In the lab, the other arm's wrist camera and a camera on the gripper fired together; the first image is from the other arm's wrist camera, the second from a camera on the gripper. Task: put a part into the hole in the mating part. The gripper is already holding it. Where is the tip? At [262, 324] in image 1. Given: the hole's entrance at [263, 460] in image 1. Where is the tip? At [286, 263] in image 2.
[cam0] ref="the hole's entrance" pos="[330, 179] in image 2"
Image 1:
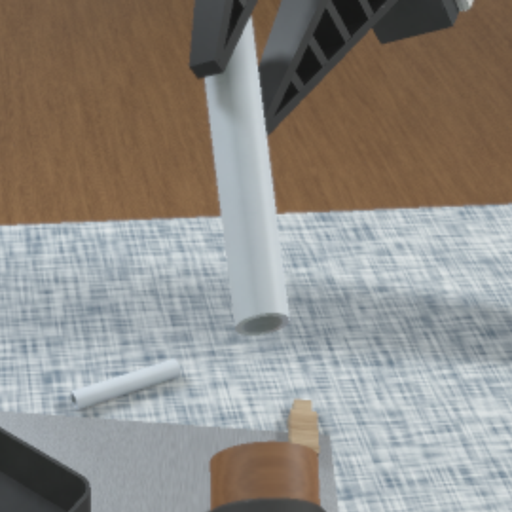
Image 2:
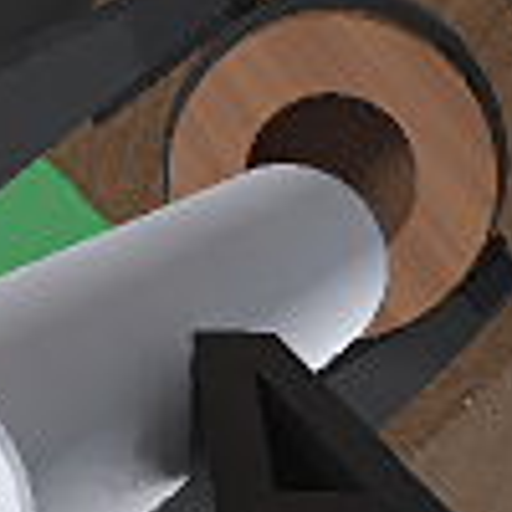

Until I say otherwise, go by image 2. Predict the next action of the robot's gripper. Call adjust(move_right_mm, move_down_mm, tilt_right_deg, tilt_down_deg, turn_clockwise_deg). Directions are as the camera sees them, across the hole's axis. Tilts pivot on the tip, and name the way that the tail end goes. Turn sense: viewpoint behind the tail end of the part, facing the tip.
adjust(2.2, -2.1, 9, 0, 0)
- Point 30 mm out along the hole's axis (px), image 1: [259, 341]
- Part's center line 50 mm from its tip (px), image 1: [237, 123]
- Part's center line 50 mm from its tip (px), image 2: [76, 393]
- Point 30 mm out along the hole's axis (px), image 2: [322, 226]
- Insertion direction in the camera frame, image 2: [0.15, -0.08, 0.99]
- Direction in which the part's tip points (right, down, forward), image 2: [0.31, -0.07, 0.95]
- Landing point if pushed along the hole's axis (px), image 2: [301, 206]
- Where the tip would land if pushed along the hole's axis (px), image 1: [266, 456]
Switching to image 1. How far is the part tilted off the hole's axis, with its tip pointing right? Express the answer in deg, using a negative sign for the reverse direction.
5
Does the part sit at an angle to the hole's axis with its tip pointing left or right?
Right
